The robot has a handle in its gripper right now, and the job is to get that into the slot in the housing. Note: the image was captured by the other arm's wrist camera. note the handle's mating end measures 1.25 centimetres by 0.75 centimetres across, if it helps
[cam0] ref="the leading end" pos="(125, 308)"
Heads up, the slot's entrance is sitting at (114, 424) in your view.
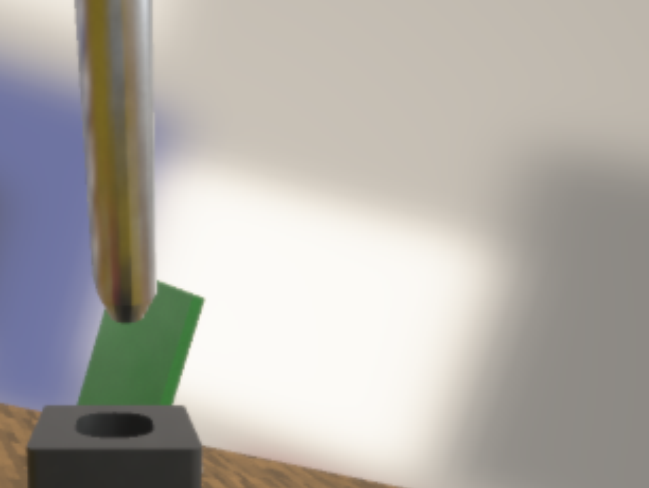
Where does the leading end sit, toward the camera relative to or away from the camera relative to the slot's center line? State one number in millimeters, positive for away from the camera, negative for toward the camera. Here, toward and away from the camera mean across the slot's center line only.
3
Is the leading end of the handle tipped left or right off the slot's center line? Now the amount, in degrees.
right, 2°
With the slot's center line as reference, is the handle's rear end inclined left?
yes
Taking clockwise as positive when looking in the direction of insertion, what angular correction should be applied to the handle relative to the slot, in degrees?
8°
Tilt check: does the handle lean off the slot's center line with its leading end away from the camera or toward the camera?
away
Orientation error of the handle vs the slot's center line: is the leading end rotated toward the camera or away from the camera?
away
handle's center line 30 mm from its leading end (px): (115, 73)
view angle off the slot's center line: 77°
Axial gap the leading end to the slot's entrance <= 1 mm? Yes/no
no
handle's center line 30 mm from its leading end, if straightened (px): (125, 71)
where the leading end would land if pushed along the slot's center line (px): (124, 418)
